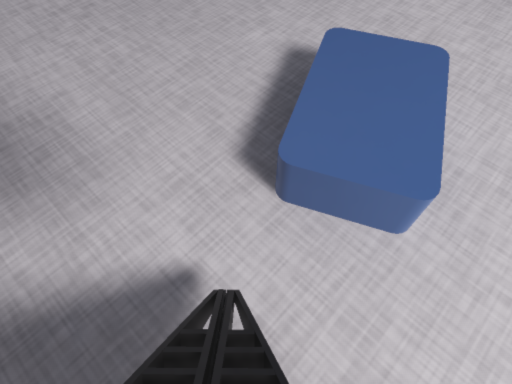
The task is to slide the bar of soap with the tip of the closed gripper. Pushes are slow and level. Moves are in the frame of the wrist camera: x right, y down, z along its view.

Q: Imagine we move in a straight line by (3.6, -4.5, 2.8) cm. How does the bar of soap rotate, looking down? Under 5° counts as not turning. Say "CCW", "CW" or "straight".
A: straight

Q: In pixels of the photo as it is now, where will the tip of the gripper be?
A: (324, 158)
